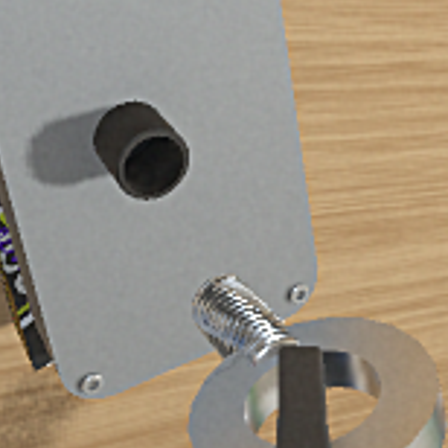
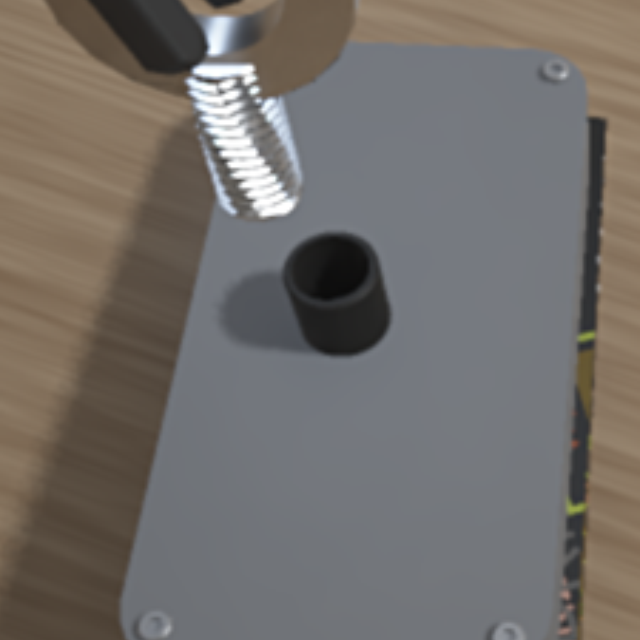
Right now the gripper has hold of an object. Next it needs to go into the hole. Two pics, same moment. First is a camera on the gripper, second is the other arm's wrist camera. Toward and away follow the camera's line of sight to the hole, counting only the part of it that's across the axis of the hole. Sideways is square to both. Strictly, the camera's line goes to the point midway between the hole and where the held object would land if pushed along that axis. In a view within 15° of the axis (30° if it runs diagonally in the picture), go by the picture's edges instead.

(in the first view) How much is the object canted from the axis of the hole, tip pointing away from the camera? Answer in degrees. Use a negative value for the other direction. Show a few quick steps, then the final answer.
Tip at [220, 303]
30 mm back along its center line: [308, 404]
If it were straight, that would be at [312, 426]
The difference has a component of 18.1 px towards the camera
At about 5.38 px/mm, that's 18.1 / 5.38 = 3.4 mm
Its rear end leans asin(3.4 / 30) = 7° that way, so its tip points away from the camera
Final answer: 7

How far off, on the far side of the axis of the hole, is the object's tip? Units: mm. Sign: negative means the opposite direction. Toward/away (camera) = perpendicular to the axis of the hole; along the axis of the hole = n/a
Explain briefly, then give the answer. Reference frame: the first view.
The first view: tip at [220, 303], hole at [154, 165]
The second view: tip at [262, 193], hole at [330, 268]
Let g be the gap along the axis, d the offset away from the first view's camera, and s the offset to the right in the first view
s ≈ -5.2 mm
In the first view it looks 22.8 mm out along the axis: 0.55 g + 0.84 d + 0.02 s = 22.8
In the second view it looks 10.7 mm out along the axis: 0.6 g - 0.8 d = 10.7
Solving: g = 28.9 mm, d = 8.3 mm
Final answer: 8.3
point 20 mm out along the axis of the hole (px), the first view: [198, 219]
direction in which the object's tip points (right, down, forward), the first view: [-0.43, -0.20, 0.88]
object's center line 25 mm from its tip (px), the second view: [216, 25]
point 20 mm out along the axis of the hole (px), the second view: [303, 179]
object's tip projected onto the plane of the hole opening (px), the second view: [307, 324]
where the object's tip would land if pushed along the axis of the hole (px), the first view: [154, 215]

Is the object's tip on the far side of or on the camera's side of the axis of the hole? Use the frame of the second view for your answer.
camera's side

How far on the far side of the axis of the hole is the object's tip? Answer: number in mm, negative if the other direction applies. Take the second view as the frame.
-8.2
